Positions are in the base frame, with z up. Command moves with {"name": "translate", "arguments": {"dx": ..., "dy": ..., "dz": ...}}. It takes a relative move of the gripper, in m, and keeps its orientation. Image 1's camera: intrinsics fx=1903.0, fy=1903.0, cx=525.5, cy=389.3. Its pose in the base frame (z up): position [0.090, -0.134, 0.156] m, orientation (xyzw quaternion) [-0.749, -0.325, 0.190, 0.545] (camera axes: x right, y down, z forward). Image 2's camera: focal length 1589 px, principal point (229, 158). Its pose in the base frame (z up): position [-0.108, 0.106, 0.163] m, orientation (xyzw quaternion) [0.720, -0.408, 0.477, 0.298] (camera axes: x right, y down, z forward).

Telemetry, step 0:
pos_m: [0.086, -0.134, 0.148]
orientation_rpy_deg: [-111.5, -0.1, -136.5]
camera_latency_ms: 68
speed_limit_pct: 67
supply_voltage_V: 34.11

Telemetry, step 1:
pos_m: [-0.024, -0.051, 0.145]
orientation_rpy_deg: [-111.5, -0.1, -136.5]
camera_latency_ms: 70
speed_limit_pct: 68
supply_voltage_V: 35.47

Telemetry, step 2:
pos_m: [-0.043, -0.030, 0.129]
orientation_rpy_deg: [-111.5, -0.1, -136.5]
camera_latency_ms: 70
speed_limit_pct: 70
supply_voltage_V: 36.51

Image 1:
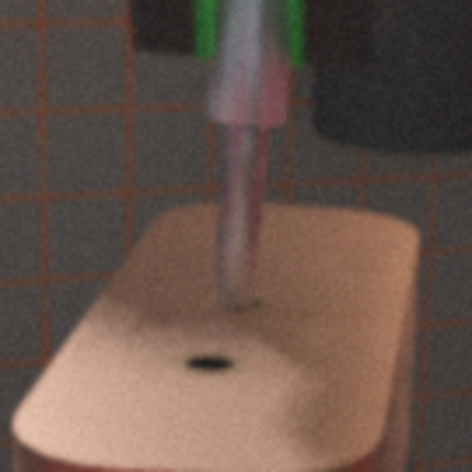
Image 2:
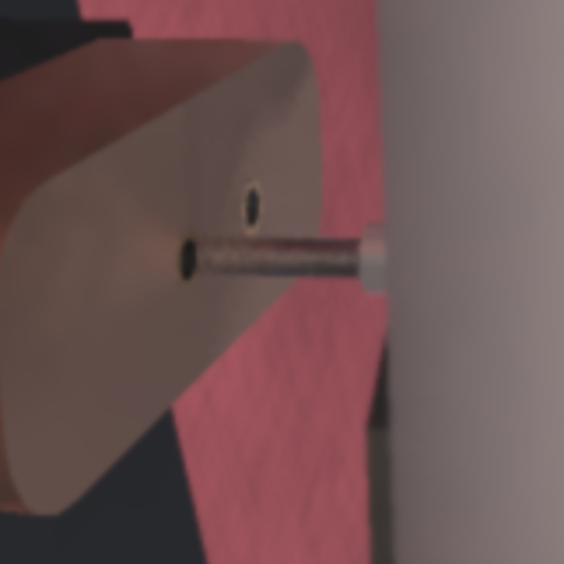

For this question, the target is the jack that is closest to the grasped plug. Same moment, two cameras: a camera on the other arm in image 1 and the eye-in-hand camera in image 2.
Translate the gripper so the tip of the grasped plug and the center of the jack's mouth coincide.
{"name": "translate", "arguments": {"dx": -0.001, "dy": 0.002, "dz": 0.000}}

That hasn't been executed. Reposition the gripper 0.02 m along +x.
{"name": "translate", "arguments": {"dx": 0.020, "dy": 0.000, "dz": 0.000}}

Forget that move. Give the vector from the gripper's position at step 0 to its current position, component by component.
[-0.129, 0.104, -0.019]
